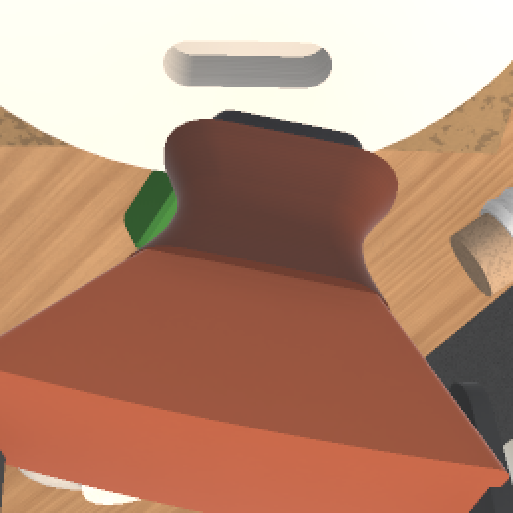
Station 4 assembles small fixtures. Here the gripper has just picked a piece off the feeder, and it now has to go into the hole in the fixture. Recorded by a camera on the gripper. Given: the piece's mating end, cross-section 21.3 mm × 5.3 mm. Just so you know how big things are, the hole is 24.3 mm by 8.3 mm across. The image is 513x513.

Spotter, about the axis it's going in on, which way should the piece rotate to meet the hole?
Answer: Counterclockwise

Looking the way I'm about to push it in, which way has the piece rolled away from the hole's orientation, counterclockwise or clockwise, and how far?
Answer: Clockwise, 5°.

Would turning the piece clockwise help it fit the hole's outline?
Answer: No.

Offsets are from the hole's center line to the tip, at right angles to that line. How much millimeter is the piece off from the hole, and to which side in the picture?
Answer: 5.1 mm to the right

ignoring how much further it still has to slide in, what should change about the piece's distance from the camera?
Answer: make it closer

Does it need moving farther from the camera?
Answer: No.

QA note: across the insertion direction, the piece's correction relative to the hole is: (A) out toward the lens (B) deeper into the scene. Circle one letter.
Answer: A

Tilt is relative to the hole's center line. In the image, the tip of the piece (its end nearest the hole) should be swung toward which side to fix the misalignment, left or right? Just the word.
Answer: left

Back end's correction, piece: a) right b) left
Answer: a

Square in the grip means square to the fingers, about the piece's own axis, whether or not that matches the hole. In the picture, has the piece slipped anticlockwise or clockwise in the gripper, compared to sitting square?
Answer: clockwise

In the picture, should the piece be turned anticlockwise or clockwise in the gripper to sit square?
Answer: anticlockwise

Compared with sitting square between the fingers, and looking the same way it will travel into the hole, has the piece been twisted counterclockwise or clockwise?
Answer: clockwise
